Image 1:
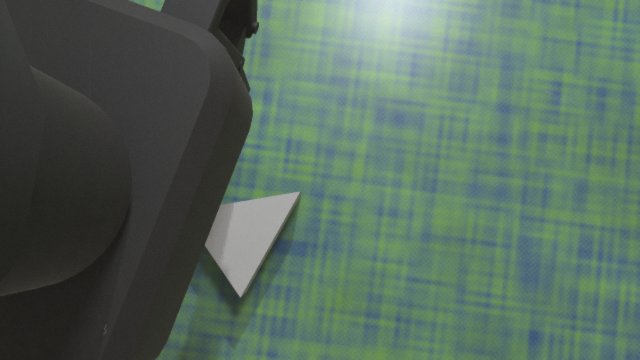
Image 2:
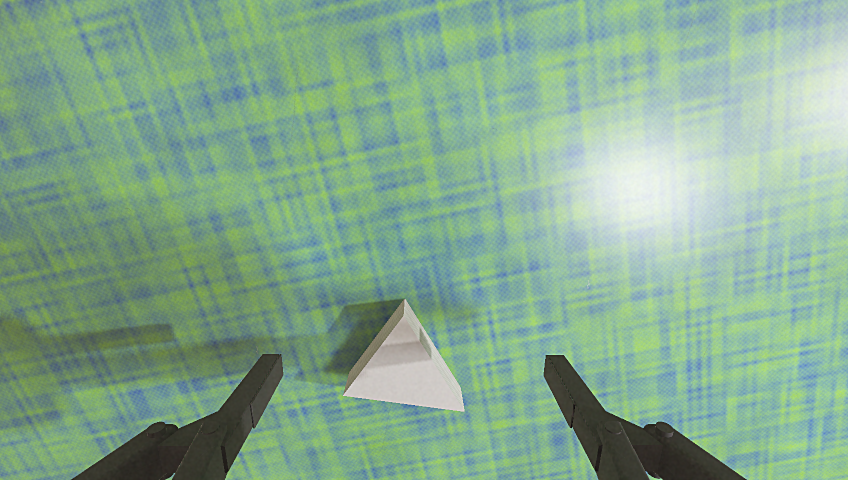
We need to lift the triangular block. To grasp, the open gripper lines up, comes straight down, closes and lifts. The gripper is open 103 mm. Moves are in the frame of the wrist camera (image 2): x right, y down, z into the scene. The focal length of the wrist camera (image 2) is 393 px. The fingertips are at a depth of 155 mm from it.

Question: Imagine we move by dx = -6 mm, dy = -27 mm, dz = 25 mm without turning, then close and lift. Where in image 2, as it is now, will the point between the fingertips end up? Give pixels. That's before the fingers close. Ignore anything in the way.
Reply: (402, 288)

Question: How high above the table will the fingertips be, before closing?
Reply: 9 mm

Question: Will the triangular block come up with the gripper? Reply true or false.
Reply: false
